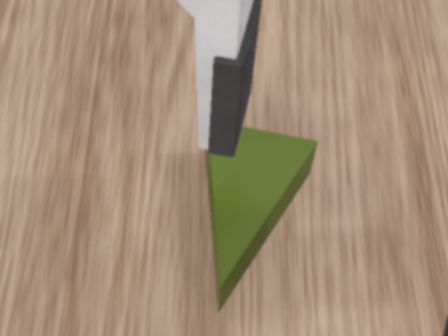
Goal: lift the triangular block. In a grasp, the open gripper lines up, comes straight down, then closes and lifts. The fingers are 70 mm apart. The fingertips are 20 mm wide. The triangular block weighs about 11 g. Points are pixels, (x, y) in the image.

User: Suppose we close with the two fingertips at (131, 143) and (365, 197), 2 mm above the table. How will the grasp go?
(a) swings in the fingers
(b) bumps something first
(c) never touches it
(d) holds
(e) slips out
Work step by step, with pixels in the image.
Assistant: Way in: clear.
The fingers overlap it by 12 mm from their tips.
Width at the pads: 30 mm
Once gripped, the pads press on it head-on.
Weight: about 11 g
Center of mass: (247, 193), 12 mm horizontally from the middle of where it's gripped
The pads can hold that.
Answer: d
